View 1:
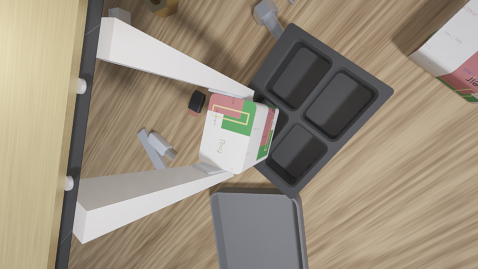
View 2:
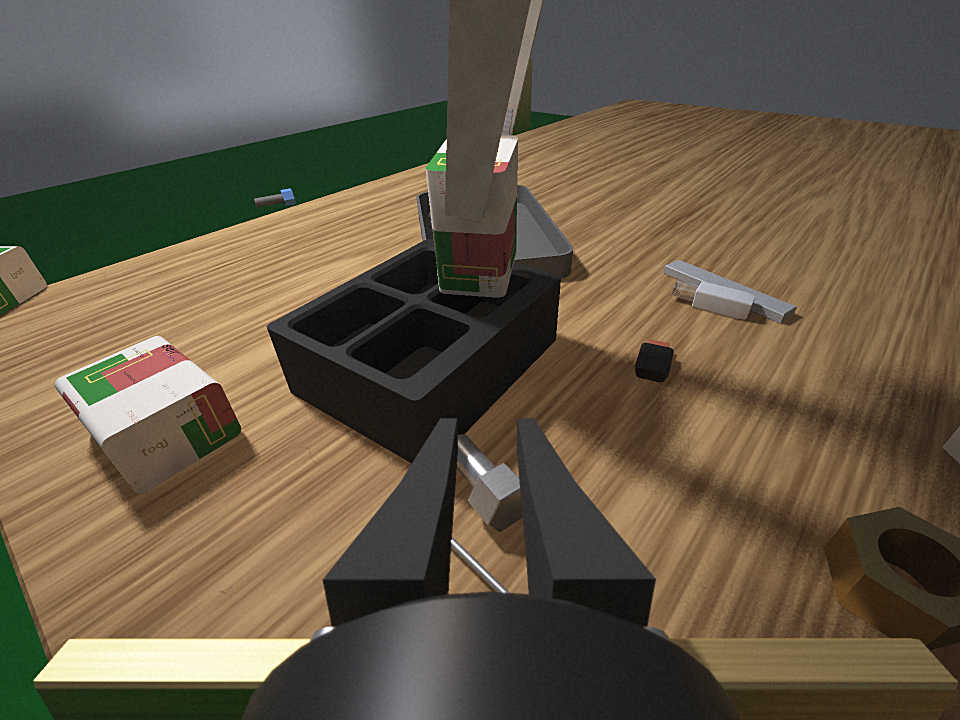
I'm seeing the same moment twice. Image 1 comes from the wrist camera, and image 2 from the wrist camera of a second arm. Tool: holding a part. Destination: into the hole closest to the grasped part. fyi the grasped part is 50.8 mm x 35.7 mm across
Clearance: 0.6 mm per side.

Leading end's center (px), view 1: (255, 129)
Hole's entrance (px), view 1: (258, 126)
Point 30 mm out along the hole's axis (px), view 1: (246, 130)
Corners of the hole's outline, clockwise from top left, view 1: (259, 94), (288, 117), (257, 157), (230, 134)
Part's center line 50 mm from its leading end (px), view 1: (233, 132)
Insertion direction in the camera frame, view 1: [0.40, -0.13, 0.91]
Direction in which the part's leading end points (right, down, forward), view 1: [0.39, -0.06, 0.92]
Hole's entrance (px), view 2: (481, 286)
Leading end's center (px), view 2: (479, 270)
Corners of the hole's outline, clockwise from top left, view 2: (427, 297), (481, 262), (532, 276), (481, 317)
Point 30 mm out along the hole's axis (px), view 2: (479, 236)
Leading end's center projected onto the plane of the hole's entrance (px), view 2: (480, 285)
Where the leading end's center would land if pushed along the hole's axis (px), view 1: (258, 128)
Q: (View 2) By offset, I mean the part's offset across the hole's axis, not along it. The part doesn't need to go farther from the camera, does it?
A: No, it doesn't.
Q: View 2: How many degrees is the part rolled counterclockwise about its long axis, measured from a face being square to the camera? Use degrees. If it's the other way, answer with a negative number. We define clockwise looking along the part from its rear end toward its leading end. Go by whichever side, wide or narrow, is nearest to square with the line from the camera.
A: -12
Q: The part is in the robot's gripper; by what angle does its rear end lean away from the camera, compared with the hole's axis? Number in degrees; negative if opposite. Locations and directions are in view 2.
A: -4
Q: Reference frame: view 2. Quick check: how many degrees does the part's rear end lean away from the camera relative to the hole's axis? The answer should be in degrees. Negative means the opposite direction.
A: -4
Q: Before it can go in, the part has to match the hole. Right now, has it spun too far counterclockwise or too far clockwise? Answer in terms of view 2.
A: counterclockwise
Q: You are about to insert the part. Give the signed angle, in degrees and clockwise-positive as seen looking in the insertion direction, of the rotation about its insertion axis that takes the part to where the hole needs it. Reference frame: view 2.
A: +24°
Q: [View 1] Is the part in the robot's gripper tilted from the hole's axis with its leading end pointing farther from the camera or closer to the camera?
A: Farther
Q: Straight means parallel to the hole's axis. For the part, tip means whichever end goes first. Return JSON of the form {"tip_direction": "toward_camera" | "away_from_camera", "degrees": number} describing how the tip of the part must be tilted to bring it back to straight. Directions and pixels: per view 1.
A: {"tip_direction": "toward_camera", "degrees": 2}
